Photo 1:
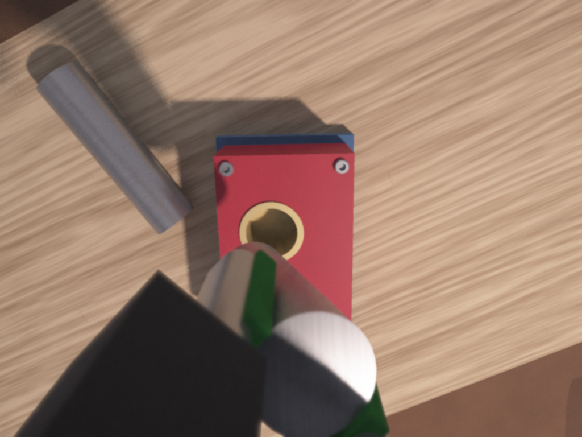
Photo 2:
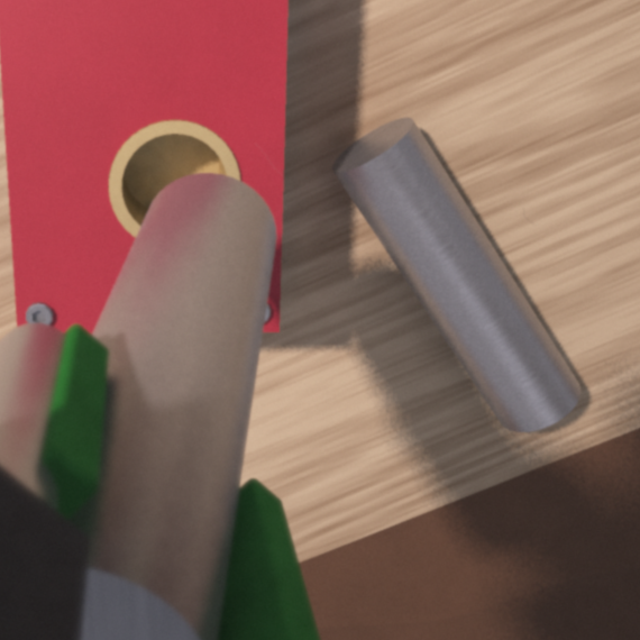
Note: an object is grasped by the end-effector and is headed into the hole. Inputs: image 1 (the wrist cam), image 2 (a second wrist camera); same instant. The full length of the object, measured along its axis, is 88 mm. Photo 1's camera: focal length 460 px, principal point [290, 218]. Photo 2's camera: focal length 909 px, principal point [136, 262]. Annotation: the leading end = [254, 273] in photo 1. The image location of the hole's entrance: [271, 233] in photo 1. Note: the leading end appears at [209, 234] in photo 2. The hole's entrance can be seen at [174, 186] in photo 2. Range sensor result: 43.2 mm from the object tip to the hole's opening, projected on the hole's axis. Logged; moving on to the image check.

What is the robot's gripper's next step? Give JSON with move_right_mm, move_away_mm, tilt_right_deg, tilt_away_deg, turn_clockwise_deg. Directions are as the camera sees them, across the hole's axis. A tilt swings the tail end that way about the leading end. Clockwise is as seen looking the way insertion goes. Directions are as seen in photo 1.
{"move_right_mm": 4.3, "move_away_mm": -1.4, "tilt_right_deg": -9, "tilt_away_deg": 13, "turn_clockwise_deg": 0}
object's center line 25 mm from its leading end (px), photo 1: [263, 290]
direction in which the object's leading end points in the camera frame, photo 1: [-0.20, -0.09, 0.98]
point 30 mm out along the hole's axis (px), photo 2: [180, 219]
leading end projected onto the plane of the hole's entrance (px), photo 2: [195, 183]
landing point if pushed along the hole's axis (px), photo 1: [261, 234]
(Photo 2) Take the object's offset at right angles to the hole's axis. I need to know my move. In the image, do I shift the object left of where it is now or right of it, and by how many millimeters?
Left of it, 4.5 mm
